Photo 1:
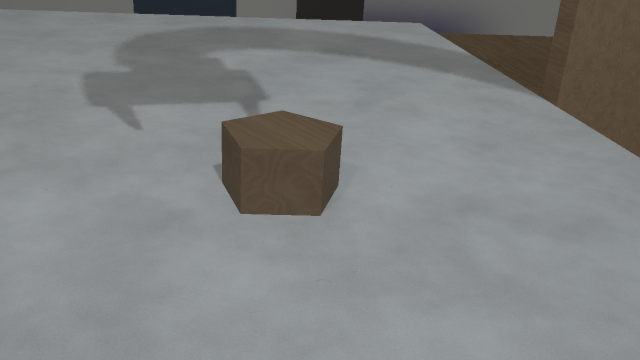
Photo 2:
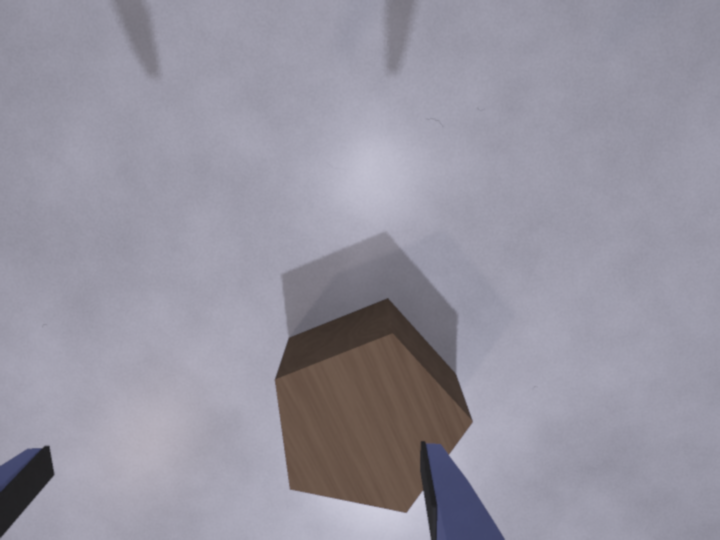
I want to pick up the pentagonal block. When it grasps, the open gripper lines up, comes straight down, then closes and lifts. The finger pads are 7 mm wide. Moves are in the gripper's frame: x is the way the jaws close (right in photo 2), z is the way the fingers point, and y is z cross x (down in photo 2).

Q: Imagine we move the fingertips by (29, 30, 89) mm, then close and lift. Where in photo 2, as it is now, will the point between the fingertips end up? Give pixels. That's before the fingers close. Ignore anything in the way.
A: (371, 389)

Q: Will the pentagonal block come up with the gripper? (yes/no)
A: yes

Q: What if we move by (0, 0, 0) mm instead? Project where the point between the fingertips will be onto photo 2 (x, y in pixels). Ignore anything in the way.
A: (236, 457)

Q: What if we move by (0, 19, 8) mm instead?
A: (249, 510)

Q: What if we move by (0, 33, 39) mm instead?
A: (272, 480)
